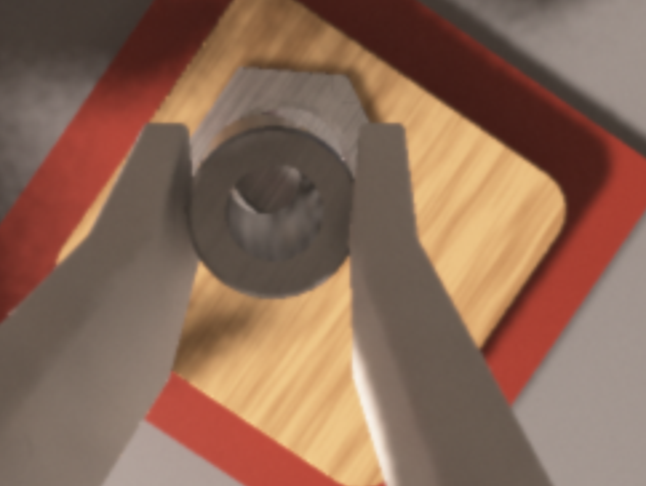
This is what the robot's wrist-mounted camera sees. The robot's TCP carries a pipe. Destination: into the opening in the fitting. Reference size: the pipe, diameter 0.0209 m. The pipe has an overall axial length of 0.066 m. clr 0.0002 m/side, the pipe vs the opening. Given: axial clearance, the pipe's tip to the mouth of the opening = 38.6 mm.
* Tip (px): (264, 178)
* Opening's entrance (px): (286, 164)
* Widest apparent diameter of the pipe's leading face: 129 px
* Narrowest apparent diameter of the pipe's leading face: 127 px
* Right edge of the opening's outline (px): (342, 164)
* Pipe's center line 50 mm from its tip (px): (271, 202)
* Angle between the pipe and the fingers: 27.1°
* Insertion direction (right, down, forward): [-0.05, -0.04, 1.00]
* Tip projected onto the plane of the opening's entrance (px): (276, 165)
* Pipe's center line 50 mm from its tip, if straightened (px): (240, 203)
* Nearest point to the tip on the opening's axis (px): (274, 177)
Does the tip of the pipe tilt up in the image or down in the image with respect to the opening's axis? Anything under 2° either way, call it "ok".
ok
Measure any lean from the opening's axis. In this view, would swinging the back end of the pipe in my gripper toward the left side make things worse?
No
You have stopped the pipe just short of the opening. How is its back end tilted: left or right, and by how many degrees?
Right, 4.6°
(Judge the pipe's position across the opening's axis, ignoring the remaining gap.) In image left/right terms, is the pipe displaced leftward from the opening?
Yes
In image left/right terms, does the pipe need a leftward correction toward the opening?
No
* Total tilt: 4.6°
